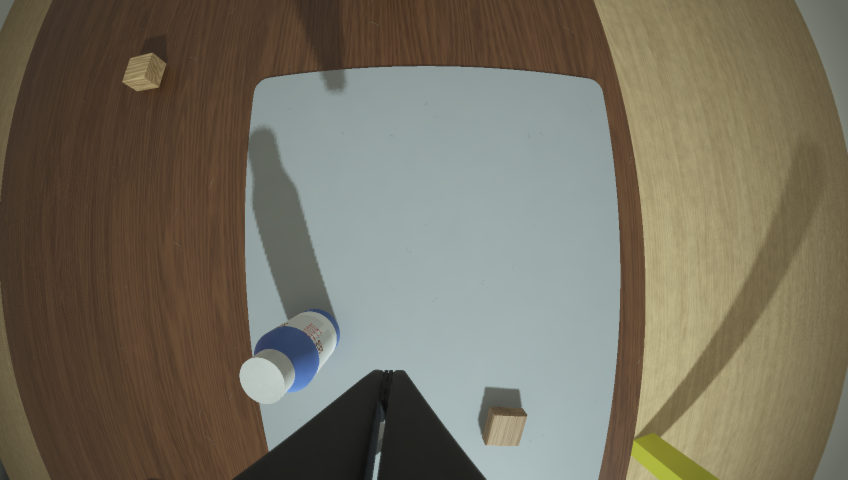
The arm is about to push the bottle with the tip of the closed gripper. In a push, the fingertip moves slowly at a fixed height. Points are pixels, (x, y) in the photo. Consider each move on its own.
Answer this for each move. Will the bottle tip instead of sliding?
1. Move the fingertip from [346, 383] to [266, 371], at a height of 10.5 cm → Yes.
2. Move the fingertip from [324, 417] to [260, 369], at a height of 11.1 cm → Yes.
